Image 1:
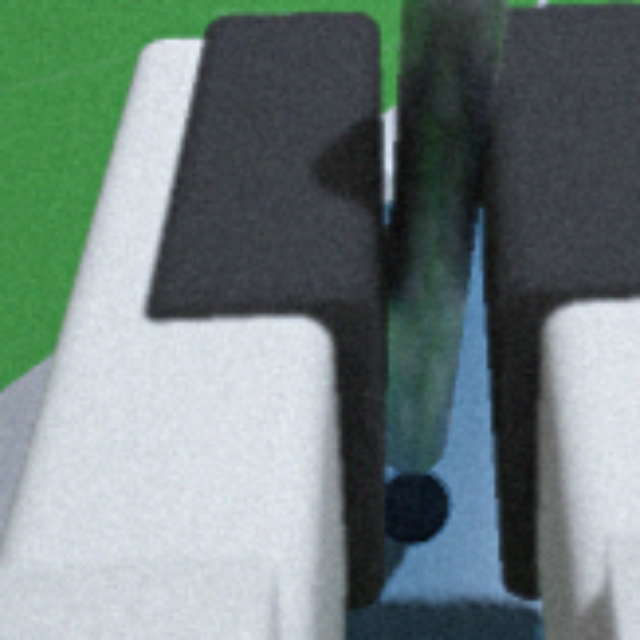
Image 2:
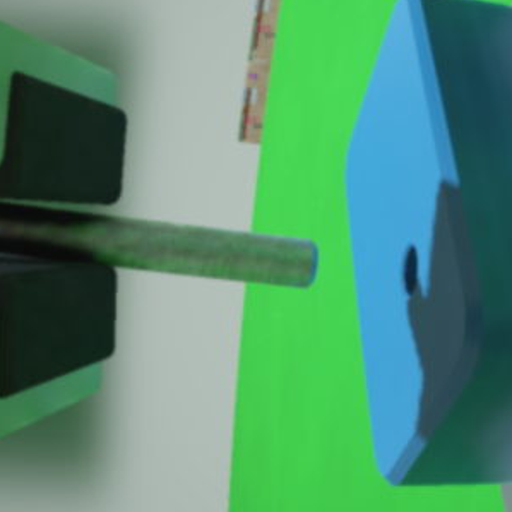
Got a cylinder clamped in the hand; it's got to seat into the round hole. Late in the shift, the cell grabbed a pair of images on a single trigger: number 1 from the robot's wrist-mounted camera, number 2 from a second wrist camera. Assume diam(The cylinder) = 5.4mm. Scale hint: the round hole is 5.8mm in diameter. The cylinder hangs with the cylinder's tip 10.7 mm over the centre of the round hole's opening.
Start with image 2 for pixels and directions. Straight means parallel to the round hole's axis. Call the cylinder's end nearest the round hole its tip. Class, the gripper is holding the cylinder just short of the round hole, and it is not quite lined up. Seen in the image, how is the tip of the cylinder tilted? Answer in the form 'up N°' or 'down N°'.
down 2°

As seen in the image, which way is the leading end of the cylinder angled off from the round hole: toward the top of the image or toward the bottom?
bottom

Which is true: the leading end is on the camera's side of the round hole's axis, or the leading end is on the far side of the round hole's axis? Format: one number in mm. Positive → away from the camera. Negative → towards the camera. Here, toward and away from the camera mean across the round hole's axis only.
0.6
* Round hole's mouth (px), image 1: (412, 505)
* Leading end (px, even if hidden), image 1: (412, 441)
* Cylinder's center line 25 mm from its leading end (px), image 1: (428, 276)
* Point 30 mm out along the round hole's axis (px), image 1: (413, 326)
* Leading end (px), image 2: (314, 264)
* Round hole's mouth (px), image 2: (409, 271)
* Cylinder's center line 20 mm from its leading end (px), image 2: (130, 243)
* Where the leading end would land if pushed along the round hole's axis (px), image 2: (407, 271)
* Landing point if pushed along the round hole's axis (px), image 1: (411, 497)
